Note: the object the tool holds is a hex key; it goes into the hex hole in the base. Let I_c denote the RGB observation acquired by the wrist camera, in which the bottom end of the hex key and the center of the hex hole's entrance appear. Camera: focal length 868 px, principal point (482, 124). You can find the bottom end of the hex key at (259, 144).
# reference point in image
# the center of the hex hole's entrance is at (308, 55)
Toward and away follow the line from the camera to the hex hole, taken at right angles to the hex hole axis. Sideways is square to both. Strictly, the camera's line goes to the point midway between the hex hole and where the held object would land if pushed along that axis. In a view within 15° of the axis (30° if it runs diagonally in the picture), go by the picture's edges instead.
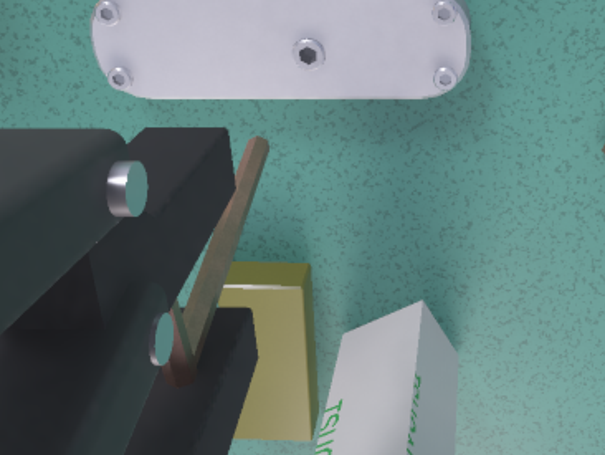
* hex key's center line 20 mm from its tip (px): (230, 224)
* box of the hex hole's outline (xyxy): [299, 47, 316, 64]
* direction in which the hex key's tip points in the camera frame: [0.00, -0.57, 0.82]
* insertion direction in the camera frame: [0.00, -0.41, 0.91]
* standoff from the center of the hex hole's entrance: 46 mm
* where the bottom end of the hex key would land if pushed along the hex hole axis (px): (310, 51)
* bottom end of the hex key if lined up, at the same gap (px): (256, 149)

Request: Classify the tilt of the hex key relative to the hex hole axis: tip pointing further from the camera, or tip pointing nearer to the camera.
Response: nearer

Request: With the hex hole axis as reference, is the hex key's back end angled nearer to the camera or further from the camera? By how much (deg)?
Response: further, 8.9 degrees

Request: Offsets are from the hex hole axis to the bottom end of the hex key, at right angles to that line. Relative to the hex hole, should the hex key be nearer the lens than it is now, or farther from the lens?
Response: Farther

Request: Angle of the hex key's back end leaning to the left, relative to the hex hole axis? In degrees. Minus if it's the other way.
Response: -5.4

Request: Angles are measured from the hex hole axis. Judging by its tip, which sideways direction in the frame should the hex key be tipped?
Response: Right

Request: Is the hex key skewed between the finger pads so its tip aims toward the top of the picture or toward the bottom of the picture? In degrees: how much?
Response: up, 10.4 degrees
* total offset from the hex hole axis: 1 mm
